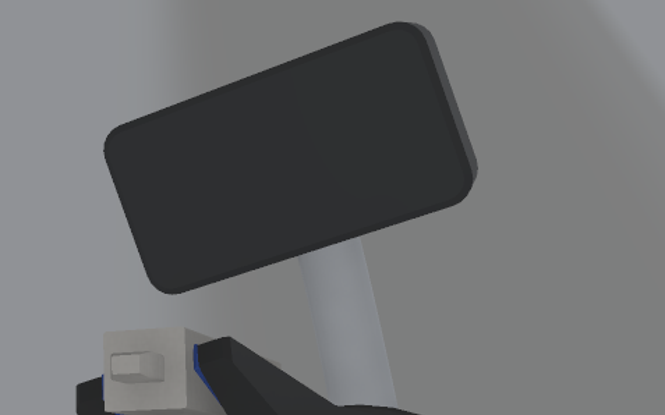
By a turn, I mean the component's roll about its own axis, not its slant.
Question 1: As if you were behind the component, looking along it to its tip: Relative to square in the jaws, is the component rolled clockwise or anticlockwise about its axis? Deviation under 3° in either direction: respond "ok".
Anticlockwise

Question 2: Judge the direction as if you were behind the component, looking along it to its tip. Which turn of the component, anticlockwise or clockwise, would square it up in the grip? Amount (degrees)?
14° clockwise

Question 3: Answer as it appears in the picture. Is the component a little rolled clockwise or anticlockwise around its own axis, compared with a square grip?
Clockwise

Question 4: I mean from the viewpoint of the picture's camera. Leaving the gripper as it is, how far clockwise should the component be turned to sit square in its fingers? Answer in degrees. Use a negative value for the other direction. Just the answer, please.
-14
